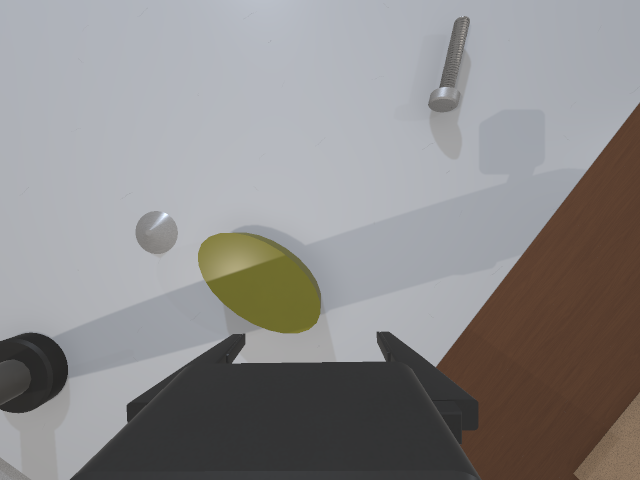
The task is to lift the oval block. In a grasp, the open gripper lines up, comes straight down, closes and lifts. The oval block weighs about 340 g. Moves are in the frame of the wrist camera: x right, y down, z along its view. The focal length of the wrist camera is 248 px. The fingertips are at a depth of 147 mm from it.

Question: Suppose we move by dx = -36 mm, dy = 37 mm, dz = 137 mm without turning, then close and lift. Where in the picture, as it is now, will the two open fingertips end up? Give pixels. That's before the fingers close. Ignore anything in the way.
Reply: (250, 323) and (317, 322)

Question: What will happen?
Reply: A finger catches its edge, and pushes it aside.

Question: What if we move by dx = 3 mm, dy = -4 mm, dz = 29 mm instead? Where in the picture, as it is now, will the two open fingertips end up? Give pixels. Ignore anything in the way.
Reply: (261, 316) and (371, 314)

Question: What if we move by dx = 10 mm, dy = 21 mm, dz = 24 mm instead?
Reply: (270, 354) and (383, 353)
